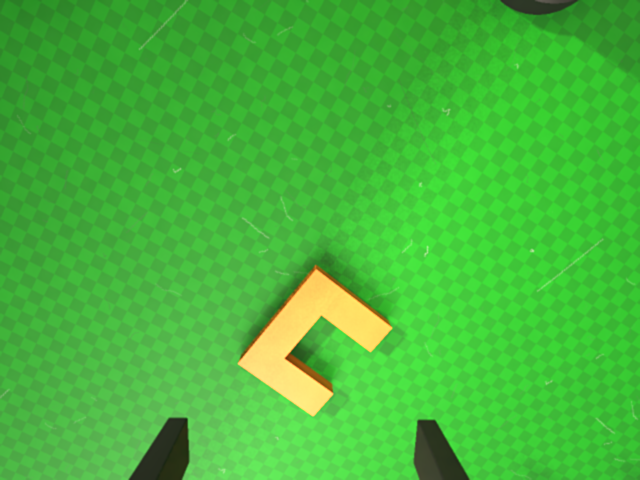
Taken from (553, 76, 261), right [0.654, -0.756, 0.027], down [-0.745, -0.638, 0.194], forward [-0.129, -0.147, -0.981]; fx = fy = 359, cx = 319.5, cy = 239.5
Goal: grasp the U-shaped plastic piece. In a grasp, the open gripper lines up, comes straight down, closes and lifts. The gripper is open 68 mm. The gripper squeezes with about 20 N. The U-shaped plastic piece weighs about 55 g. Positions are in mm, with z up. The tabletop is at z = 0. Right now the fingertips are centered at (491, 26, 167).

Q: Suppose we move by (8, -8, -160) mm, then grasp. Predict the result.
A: It slips out as the fingers close.

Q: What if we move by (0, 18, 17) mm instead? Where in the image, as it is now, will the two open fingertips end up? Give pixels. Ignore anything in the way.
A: (107, 450) and (383, 451)

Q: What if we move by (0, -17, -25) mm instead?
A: (248, 415) and (428, 417)

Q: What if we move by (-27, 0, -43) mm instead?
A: (183, 408) and (342, 409)

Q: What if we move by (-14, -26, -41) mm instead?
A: (250, 424) and (408, 425)

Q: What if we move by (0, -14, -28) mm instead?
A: (242, 406) and (420, 408)

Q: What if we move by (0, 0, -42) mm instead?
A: (222, 364) and (386, 366)

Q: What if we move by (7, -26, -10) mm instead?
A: (274, 447) and (476, 448)

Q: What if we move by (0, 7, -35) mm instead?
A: (203, 364) and (376, 366)
